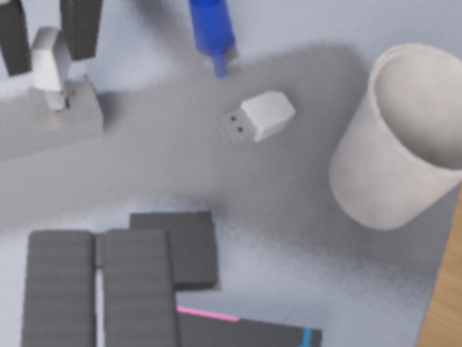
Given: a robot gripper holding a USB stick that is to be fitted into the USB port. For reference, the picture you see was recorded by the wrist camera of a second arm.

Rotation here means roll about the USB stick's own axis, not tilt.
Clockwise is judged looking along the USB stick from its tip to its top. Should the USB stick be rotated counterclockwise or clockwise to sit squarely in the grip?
Clockwise
